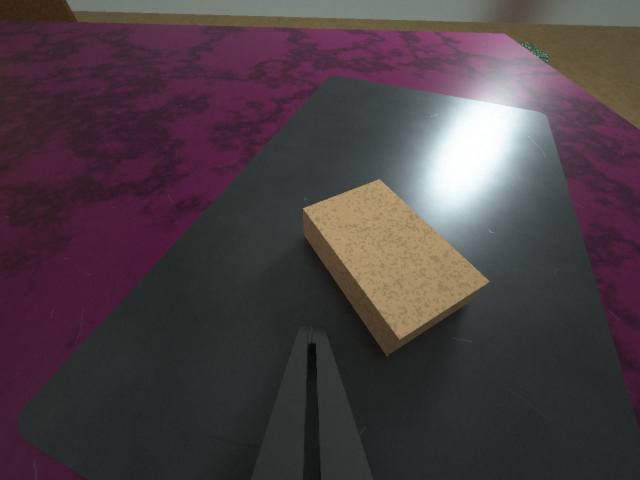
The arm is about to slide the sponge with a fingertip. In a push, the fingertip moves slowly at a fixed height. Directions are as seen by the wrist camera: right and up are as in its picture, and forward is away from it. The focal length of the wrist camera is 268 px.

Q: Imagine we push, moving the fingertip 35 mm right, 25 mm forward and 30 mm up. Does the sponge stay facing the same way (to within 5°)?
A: Yes

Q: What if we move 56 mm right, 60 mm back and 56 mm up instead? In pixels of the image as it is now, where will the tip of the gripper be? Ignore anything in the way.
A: (462, 237)

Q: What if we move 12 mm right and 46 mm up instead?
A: (331, 255)
